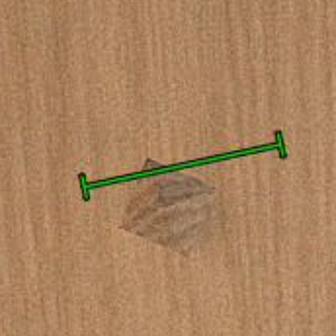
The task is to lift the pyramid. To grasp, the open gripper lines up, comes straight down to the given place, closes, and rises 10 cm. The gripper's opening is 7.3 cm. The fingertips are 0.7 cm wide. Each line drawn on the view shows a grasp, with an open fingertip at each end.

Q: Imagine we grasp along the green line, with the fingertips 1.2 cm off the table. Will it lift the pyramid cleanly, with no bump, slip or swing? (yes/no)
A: no
